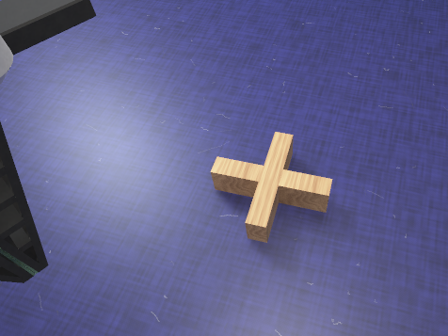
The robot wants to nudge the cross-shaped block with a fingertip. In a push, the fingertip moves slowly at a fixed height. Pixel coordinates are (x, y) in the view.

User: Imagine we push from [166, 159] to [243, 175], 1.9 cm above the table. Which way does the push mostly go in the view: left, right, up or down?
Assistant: right

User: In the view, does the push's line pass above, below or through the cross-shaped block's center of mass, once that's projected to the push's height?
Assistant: Through it

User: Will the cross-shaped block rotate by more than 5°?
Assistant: No.
